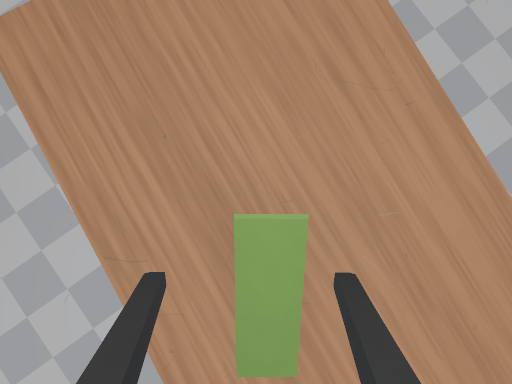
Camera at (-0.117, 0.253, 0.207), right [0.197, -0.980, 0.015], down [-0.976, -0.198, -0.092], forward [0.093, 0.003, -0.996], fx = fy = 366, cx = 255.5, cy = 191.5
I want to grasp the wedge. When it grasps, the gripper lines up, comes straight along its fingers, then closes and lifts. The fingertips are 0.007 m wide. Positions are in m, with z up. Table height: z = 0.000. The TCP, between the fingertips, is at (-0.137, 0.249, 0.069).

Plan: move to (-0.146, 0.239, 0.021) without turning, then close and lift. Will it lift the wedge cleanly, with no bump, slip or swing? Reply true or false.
true

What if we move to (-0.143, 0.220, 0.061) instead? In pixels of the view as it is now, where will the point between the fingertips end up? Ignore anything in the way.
(319, 307)

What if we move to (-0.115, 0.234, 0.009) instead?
(285, 227)

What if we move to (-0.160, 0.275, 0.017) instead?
(189, 299)
